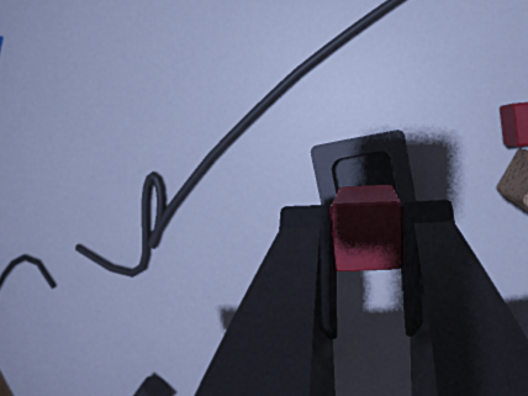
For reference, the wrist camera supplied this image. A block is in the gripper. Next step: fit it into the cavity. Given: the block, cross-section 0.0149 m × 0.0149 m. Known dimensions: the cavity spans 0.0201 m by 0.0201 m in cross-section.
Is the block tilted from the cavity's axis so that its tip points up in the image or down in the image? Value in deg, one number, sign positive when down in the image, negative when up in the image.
0

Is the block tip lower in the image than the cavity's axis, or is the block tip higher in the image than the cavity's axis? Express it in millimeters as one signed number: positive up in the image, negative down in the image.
-4.6

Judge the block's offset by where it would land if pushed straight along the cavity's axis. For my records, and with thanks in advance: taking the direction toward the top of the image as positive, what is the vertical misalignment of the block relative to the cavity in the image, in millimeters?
-4.6 mm

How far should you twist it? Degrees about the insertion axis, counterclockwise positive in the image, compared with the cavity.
+8

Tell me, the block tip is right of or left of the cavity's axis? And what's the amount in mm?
0.9 mm right

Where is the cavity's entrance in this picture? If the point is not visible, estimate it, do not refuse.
(365, 184)

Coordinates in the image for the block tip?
(366, 212)

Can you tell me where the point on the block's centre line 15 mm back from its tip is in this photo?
(367, 226)

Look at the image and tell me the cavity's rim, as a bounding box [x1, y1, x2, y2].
[329, 149, 400, 219]

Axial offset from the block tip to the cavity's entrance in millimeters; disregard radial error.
Hard to tell when looking along the axis: probably 18 to 31 mm. A look from the side would help.

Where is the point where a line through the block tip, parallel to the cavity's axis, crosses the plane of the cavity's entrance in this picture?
(367, 198)
